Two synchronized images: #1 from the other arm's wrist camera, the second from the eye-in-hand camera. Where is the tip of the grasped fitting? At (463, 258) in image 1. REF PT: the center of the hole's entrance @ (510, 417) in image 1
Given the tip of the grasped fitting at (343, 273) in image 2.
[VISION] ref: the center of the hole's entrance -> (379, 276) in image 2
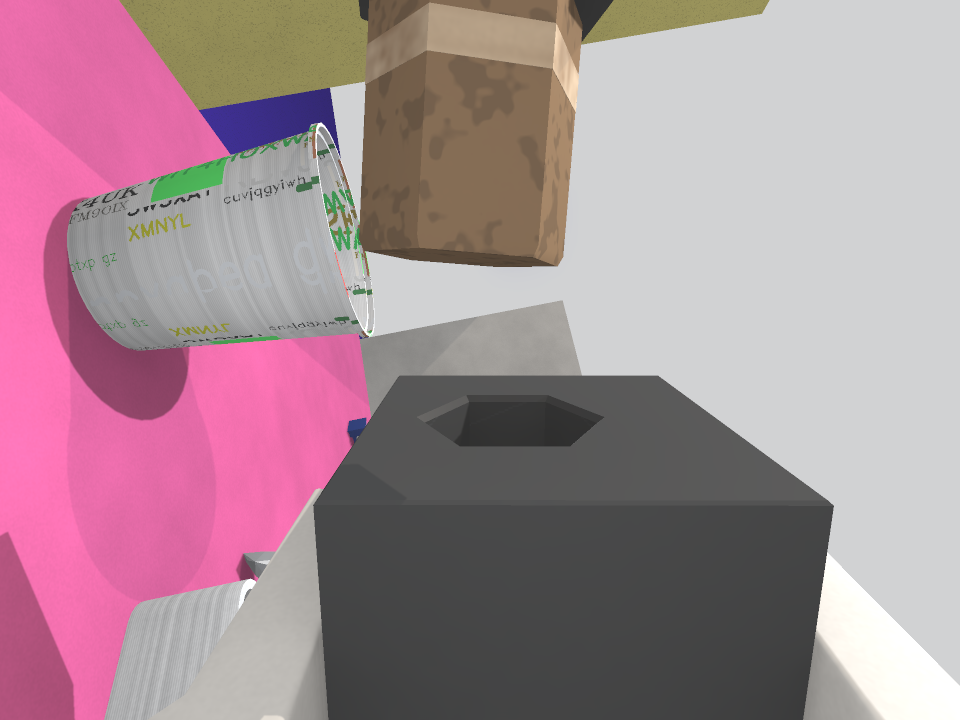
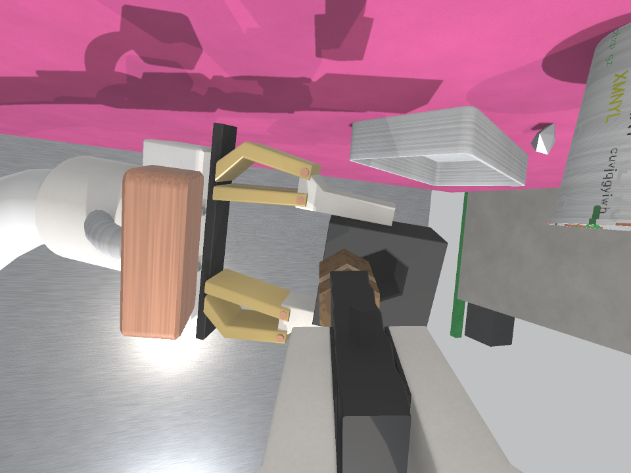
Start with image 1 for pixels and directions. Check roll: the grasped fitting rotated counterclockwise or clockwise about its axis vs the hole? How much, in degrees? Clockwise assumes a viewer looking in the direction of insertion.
10° counterclockwise
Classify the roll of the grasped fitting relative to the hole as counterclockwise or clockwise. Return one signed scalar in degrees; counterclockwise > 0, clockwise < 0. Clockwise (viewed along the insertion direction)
10
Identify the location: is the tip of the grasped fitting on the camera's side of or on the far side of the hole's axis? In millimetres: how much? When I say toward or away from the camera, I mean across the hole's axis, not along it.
18.9 mm to the camera's side
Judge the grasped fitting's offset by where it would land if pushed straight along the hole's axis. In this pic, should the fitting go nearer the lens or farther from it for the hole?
Farther
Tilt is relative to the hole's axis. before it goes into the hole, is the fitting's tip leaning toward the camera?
yes
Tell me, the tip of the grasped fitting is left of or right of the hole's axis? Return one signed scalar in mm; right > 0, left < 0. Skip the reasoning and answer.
-6.3
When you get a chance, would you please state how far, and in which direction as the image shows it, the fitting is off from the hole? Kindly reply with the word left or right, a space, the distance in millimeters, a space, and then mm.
left 6.3 mm
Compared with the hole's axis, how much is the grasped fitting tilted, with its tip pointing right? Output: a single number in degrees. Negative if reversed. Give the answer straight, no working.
-4
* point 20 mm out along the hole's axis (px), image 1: (511, 291)
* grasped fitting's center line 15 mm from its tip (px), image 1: (472, 124)
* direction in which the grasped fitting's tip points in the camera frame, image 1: [-0.07, 0.99, 0.11]
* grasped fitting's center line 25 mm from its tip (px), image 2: (348, 302)
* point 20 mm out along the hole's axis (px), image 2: (383, 291)
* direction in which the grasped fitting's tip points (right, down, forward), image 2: [0.01, -0.31, 0.95]
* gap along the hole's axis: 25.2 mm
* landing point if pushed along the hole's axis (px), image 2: (344, 257)
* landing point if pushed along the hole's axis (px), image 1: (465, 463)
